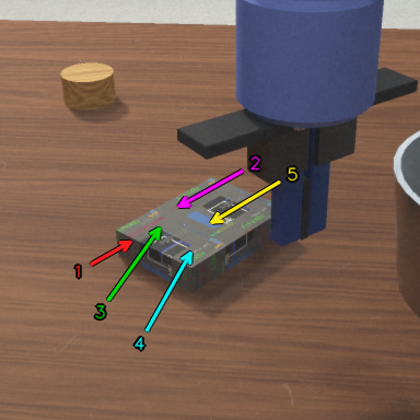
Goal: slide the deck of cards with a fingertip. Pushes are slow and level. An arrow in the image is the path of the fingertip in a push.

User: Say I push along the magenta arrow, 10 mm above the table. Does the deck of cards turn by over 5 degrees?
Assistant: Yes
